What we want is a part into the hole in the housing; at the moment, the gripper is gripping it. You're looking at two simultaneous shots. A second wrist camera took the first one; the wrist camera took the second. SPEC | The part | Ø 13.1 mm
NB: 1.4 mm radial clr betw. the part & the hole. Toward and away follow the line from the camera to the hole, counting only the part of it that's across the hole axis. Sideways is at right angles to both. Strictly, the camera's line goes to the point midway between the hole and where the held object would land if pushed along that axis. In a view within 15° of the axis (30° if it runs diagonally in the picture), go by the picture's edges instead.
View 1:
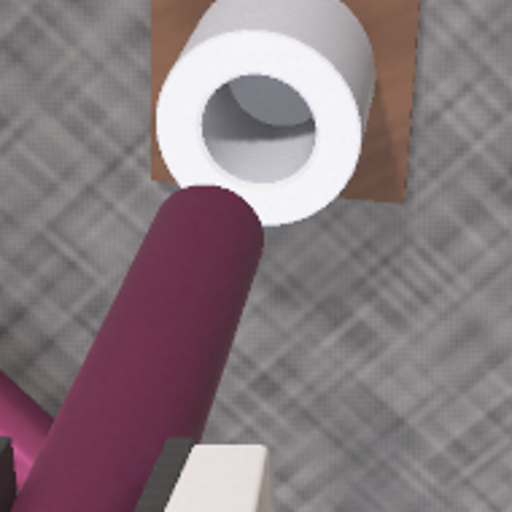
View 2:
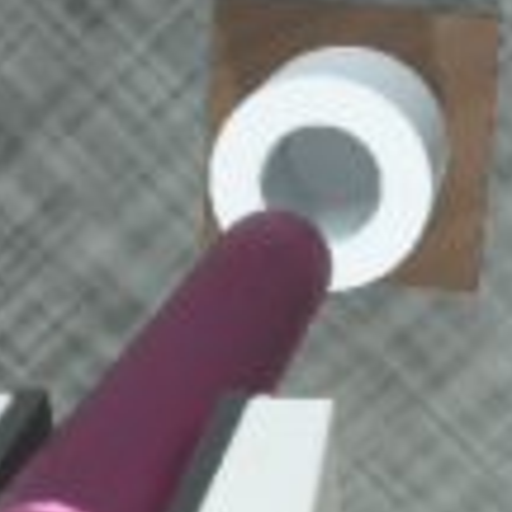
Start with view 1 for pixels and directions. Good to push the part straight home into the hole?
Yes. It's lined up and straight, so slide it straight in.
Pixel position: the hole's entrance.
[258, 131]
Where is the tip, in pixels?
[208, 236]
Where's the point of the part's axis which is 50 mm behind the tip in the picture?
[120, 453]
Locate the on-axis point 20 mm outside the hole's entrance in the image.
[236, 185]
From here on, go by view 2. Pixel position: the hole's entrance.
[320, 185]
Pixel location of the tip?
[273, 266]
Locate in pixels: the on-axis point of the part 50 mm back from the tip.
[170, 417]
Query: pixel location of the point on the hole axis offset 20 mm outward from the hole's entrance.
[295, 220]
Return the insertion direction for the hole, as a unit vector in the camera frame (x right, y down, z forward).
[0.02, -0.28, 0.96]
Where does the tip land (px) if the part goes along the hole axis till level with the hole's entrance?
[324, 191]
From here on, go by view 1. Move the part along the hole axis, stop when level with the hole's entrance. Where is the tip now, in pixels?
[253, 125]
